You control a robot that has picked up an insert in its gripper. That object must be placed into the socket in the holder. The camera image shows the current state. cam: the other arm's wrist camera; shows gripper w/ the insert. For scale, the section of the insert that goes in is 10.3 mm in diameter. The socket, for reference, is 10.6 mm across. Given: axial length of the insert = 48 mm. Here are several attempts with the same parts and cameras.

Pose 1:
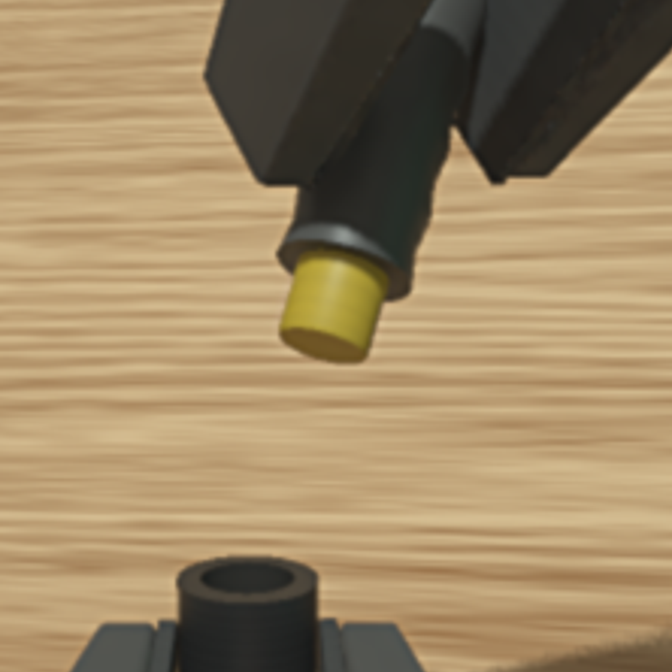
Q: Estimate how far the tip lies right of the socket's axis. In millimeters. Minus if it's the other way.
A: 8.2

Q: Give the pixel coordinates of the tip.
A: [322, 346]

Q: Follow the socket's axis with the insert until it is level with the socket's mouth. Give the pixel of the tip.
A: [321, 576]

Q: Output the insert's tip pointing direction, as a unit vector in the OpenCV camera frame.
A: [-0.28, 0.91, -0.31]

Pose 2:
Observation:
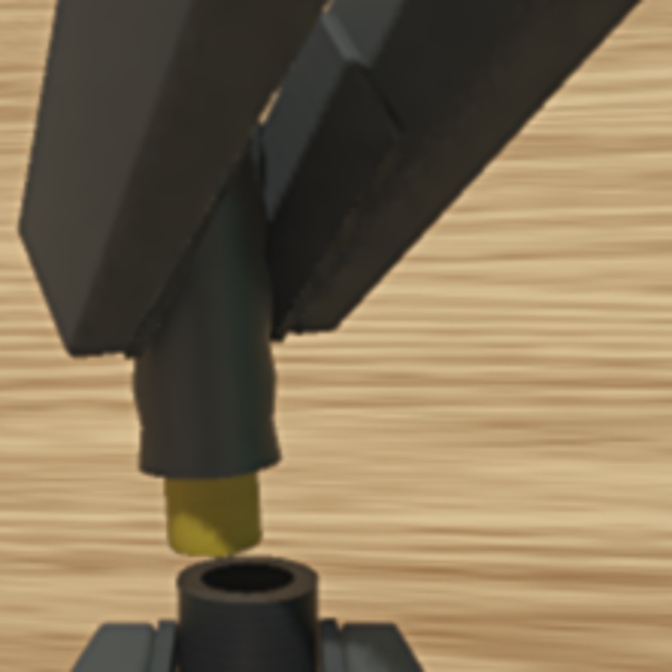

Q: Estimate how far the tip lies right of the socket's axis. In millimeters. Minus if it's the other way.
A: -3.5

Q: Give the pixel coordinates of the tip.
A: [215, 543]

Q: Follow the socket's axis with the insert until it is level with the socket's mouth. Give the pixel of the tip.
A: [215, 588]

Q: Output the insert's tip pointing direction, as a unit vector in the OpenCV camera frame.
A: [0.06, 0.99, 0.14]

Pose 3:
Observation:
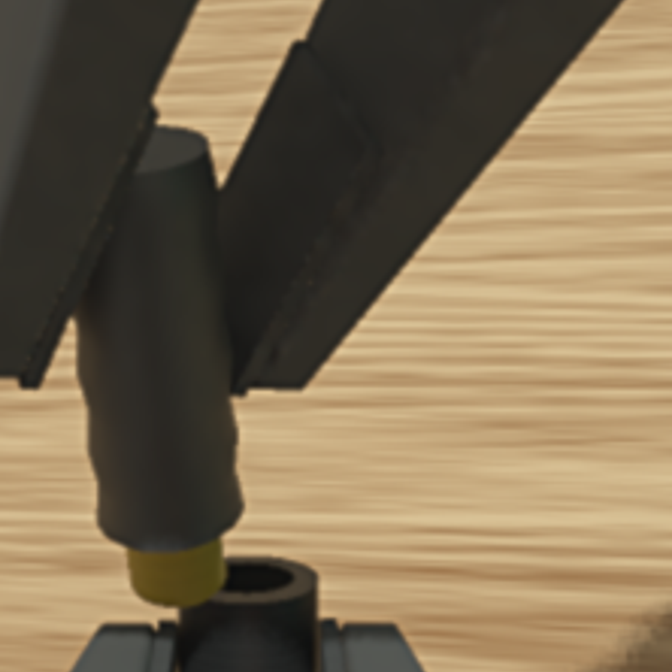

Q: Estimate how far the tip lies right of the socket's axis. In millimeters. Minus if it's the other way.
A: -7.6

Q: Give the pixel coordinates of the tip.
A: [178, 579]

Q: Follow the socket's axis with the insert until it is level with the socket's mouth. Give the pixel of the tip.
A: [178, 594]

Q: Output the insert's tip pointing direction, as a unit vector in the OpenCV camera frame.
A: [0.07, 0.89, 0.45]

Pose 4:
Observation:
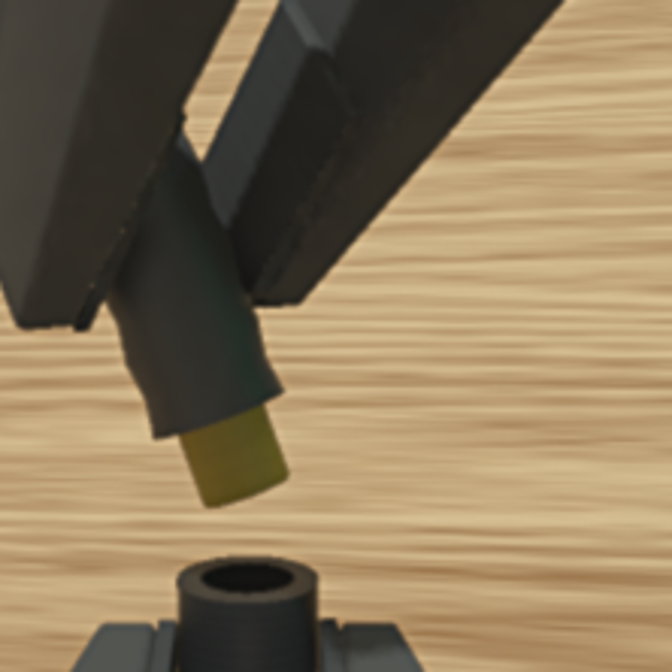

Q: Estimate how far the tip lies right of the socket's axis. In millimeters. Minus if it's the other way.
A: 0.1

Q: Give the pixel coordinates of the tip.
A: [247, 492]

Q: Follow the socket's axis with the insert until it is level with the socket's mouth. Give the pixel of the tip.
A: [248, 577]

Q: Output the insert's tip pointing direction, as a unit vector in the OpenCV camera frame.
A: [0.34, 0.94, 0.04]

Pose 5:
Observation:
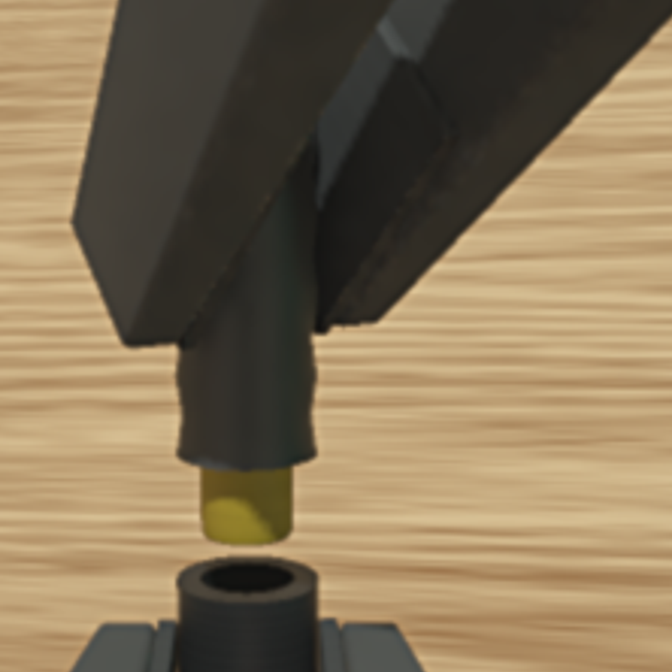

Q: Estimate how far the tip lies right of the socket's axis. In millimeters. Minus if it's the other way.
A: 0.0

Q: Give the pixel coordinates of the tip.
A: [247, 532]

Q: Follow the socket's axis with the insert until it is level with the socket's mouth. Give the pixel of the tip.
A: [247, 577]

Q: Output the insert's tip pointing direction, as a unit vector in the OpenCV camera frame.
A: [0.01, 0.99, 0.16]

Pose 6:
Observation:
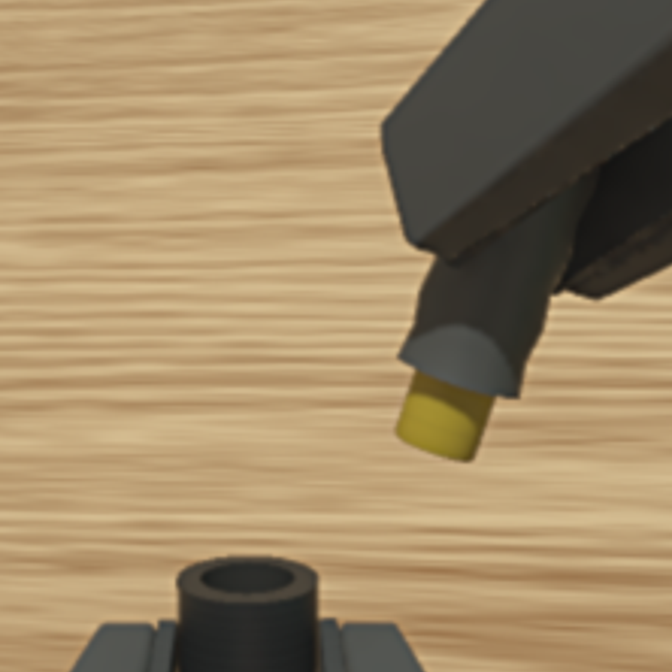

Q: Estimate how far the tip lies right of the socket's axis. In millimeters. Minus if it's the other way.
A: 21.3

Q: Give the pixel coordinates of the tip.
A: [433, 447]

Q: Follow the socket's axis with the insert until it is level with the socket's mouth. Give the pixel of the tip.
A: [432, 536]

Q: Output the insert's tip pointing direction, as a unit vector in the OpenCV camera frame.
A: [-0.30, 0.94, 0.15]
